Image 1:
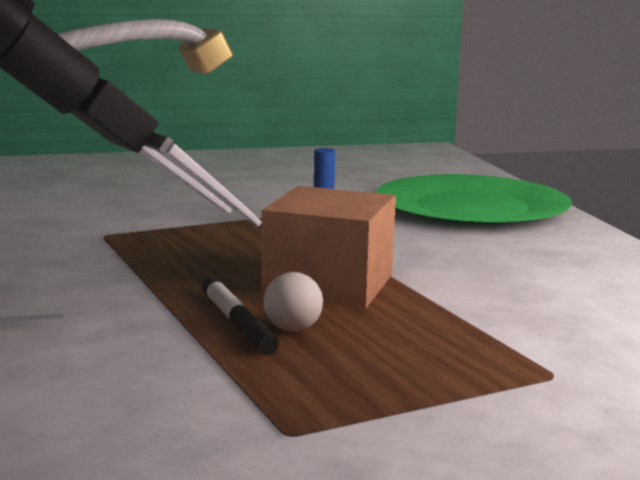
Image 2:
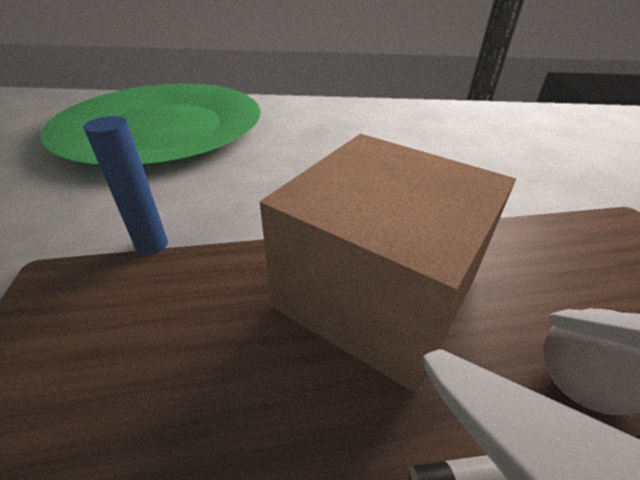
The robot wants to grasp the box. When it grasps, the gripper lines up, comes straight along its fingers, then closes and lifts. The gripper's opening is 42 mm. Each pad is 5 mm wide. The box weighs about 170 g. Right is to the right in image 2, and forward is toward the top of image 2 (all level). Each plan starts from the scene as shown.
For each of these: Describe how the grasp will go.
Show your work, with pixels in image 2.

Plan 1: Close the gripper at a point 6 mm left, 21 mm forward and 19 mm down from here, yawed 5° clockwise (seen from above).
Open fingertips: (397, 328) and (492, 309)
Their height above the table: 55 mm
Way in: clear.
The fingers overlap it by 4 mm from their tips.
They only catch its edge, so the first finger pushes it aside.
Answer: A finger catches its edge, and pushes it aside.

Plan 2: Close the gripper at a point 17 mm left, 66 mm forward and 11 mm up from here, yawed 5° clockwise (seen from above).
Open fingertips: (366, 201) and (453, 190)
Their height above the table: 84 mm
Way in: clear.
Between the pads: nothing. They close 8 mm to the side of it.
Answer: The fingers miss it, and close on air.
